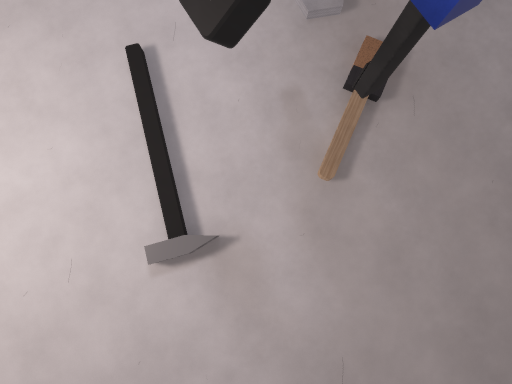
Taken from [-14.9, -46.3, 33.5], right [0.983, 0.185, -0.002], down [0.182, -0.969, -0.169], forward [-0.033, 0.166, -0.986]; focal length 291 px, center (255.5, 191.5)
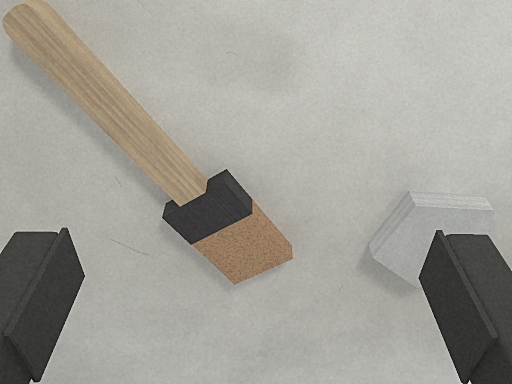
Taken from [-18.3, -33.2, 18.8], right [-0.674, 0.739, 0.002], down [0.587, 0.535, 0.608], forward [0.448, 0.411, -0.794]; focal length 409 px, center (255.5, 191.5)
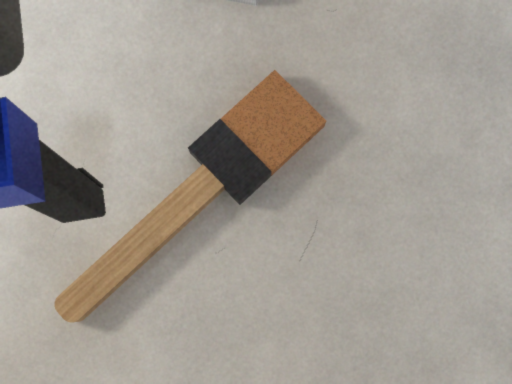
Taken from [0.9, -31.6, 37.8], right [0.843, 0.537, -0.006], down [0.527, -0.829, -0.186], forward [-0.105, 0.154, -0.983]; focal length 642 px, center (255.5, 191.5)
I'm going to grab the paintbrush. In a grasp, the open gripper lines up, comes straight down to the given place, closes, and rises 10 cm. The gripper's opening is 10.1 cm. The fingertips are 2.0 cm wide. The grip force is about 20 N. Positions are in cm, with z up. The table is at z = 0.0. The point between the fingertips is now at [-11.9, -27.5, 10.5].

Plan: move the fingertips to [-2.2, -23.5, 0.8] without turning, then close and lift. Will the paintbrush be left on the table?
Yes

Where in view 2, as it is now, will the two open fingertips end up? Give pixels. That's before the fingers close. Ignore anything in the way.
[115, 251] and [277, 252]
